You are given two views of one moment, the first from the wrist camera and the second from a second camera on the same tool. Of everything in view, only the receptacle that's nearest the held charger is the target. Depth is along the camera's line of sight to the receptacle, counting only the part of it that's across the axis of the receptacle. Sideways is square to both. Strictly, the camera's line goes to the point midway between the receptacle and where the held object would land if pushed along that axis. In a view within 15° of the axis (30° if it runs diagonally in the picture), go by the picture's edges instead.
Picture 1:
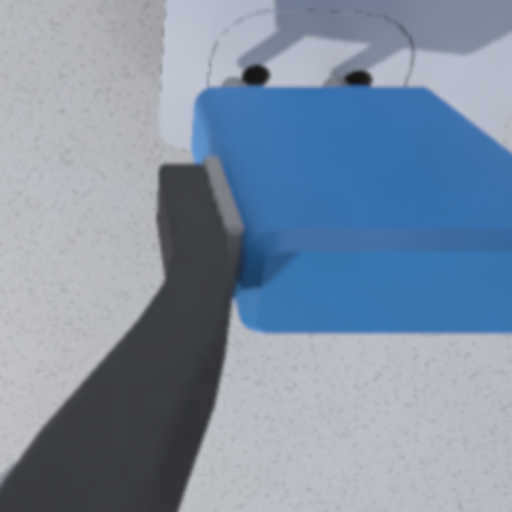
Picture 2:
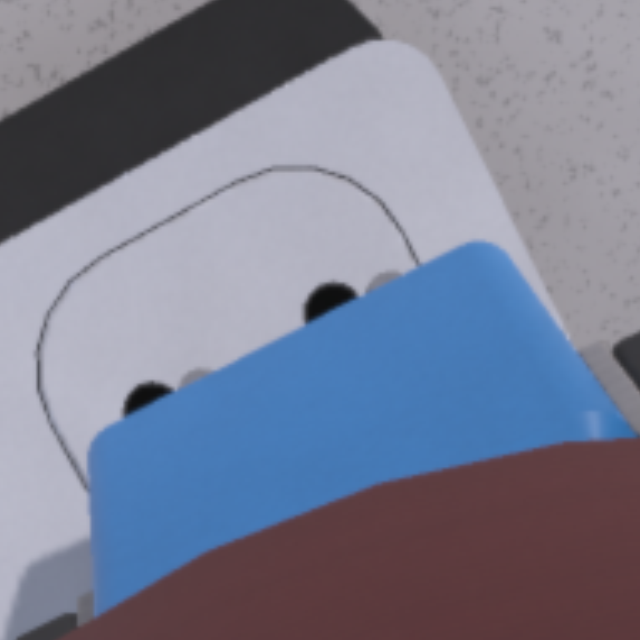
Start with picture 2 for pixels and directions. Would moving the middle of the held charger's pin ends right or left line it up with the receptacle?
Left
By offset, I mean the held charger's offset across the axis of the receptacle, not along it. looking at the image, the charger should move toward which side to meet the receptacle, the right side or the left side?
the left side
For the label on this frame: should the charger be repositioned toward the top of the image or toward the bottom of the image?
Bottom
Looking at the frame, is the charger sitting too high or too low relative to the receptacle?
Too high
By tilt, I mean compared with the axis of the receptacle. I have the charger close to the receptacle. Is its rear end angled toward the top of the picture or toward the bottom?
Bottom
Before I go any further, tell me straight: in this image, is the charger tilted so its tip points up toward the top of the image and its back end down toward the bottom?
Yes
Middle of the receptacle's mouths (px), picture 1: [306, 79]
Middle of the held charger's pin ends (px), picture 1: [282, 86]
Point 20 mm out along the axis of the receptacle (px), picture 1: [324, 149]
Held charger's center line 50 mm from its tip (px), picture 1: [408, 259]
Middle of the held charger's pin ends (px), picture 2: [293, 341]
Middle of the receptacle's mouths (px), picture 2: [242, 362]
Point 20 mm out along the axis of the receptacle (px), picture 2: [263, 382]
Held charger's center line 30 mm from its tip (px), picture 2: [336, 470]
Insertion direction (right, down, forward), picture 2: [0.01, -0.19, 0.98]
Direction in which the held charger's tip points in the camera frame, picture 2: [0.00, -0.44, 0.90]
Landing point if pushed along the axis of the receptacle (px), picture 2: [290, 338]
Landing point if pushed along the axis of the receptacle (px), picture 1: [280, 76]
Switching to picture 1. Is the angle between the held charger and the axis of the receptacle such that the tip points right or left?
Left
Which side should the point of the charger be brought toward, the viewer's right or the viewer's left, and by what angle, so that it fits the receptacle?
The viewer's right, 11.1°
